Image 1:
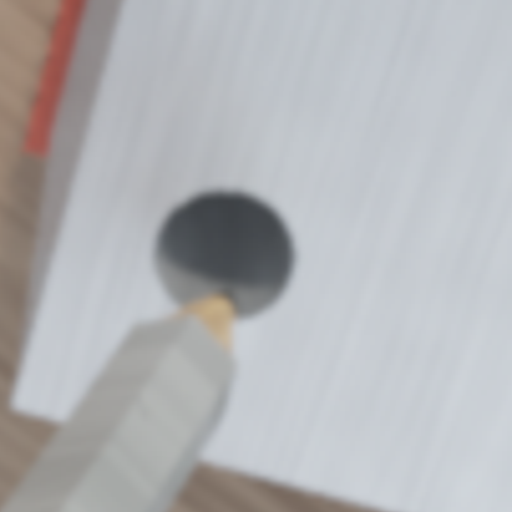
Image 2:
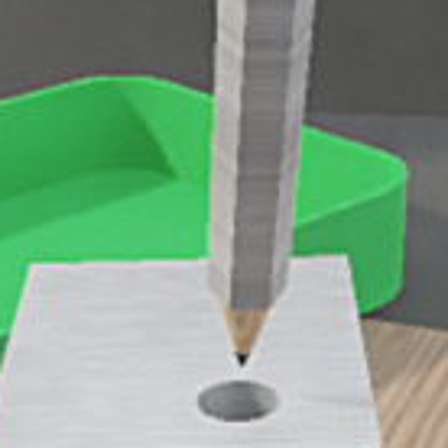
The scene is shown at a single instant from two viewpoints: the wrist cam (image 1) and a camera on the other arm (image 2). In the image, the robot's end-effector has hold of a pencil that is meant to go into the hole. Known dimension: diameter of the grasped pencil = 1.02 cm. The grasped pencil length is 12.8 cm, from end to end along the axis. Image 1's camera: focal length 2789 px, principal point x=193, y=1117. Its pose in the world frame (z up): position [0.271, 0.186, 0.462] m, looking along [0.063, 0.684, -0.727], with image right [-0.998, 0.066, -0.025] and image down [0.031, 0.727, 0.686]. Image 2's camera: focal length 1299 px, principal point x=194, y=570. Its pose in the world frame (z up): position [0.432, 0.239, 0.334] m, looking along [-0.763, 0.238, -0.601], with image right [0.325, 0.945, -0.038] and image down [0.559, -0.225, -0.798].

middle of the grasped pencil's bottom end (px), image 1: x=228, y=296
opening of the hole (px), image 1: x=224, y=257
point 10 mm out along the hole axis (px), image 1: x=222, y=314
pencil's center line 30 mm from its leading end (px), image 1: x=112, y=471
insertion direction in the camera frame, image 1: [0.02, -0.69, 0.73]
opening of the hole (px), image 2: x=238, y=400
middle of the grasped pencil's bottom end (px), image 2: x=242, y=364
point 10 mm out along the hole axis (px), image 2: x=237, y=336
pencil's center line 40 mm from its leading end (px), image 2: x=259, y=108
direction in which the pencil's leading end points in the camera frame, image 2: [-0.02, 0.61, 0.79]
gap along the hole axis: 5.5 mm
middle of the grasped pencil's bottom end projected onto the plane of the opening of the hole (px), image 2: x=242, y=398
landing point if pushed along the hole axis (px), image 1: x=229, y=265
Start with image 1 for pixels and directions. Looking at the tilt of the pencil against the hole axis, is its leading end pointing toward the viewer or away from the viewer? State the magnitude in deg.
away, 1°
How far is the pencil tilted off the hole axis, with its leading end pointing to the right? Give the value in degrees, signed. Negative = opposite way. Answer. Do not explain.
+16
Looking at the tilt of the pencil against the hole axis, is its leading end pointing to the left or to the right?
right
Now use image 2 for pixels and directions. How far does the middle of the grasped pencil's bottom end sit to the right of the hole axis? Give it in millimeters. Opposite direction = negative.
+0.6
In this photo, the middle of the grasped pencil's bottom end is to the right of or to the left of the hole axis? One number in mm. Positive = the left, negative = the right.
-0.6
